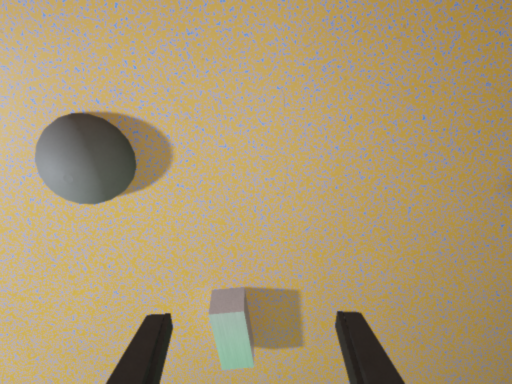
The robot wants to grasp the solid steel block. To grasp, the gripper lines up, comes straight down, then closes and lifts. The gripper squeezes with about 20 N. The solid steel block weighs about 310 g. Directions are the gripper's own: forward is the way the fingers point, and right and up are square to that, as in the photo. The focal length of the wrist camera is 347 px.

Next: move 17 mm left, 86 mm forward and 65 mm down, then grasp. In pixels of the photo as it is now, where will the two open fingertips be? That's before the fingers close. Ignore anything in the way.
(183, 288) and (277, 287)

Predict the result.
The fingers miss it, and close on air.
